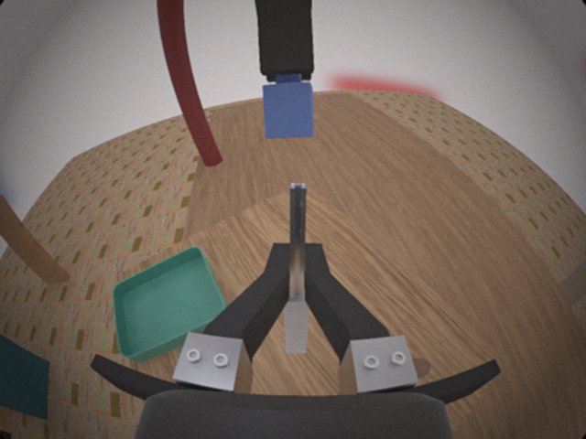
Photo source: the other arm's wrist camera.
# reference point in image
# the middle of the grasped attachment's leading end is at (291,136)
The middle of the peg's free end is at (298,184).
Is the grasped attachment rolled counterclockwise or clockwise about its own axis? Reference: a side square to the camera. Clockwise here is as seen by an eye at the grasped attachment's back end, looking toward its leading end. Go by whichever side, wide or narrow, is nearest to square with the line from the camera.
Clockwise
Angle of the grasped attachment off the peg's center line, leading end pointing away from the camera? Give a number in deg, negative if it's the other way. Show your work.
Leading end at (291,136)
20 mm back along its center line: (289,85)
If it were straight, that would be at (291,85)
The difference has a component of 0.2 px closer to the camera
At about 0.46 px/mm, that's 0.2 / 0.46 = 0.4 mm
Its back end leans asin(0.4 / 20) = 1° that way, so its leading end points farther from the camera
Final answer: 1
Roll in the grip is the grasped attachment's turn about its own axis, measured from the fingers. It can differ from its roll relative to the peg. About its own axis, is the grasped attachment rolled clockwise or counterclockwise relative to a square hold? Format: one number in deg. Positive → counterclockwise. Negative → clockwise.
-7
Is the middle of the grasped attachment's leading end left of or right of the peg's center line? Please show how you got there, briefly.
Leading end at (291,136), peg at (298,184)
Gap along the axis ≈ 19.9 mm
Pushed straight on, it lands at (291,186)
Its miss has a component of 6.7 px left
Scale that way ≈ 2.46 px/mm
Offset = 6.7 / 2.46 = 2.7 mm
Final answer: Left
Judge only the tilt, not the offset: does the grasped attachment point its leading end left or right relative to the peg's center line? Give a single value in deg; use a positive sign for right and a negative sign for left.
2
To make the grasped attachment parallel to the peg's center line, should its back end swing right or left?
Right
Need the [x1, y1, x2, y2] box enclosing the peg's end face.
[291, 182, 304, 186]
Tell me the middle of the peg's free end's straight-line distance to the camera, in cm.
9.3 cm
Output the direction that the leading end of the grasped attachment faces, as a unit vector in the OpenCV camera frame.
[0.04, 0.91, 0.42]
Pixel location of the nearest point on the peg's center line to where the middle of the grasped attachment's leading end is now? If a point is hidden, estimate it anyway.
(298,135)
